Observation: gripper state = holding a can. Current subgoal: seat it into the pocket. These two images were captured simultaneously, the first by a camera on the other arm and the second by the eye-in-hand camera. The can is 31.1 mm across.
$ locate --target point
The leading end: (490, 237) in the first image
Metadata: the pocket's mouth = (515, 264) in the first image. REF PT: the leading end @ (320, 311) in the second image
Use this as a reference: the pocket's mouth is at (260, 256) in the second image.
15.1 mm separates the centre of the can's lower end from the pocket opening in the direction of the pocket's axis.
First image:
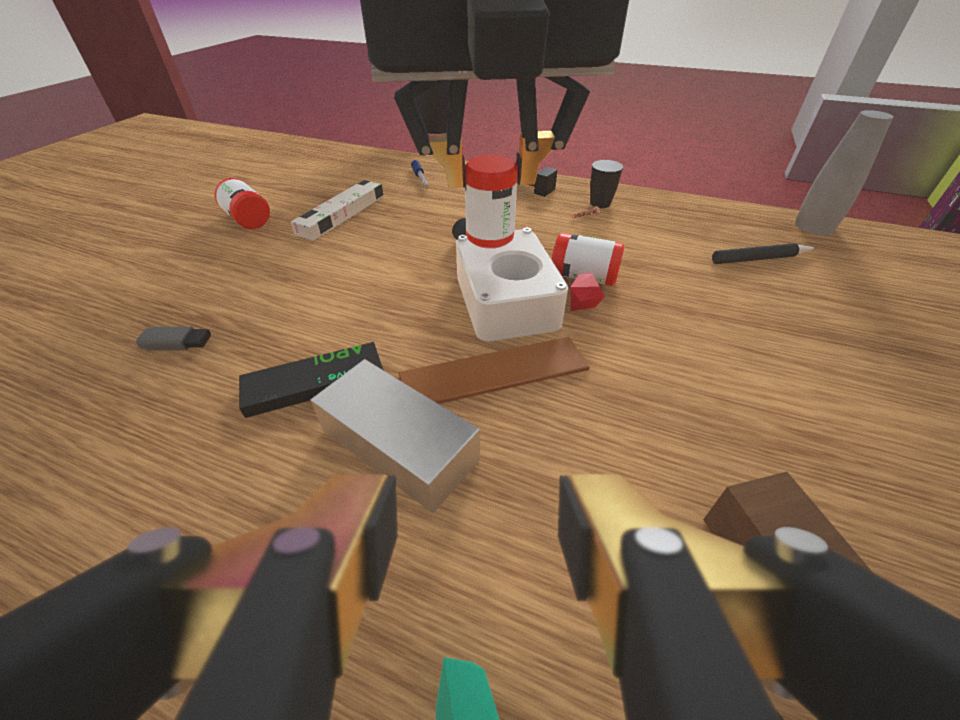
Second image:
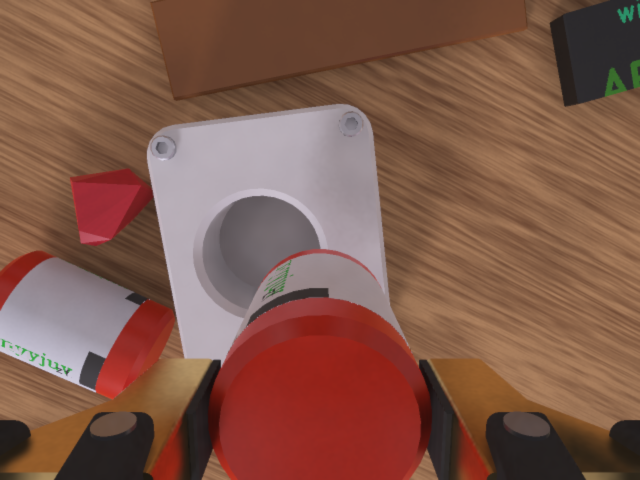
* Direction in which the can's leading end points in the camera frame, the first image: [0.01, 0.72, 0.69]
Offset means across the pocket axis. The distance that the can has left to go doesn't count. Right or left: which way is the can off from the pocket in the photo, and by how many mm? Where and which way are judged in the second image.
Right, 18 mm
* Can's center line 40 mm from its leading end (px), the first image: (491, 176)
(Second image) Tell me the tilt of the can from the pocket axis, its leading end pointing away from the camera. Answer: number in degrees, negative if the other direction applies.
0
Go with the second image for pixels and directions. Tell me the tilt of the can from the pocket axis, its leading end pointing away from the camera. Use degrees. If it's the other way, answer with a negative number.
0
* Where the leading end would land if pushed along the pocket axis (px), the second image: (320, 292)
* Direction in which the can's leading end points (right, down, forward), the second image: [0.00, -0.18, 0.98]
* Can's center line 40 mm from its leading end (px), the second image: (320, 400)
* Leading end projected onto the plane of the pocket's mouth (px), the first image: (489, 258)
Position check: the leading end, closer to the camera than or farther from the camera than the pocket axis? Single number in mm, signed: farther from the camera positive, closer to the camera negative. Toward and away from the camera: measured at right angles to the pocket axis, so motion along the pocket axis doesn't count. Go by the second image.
6
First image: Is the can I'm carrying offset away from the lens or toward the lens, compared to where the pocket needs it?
It's offset away from the lens.
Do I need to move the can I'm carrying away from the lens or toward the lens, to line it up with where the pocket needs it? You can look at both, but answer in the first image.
I need to move it toward the lens.
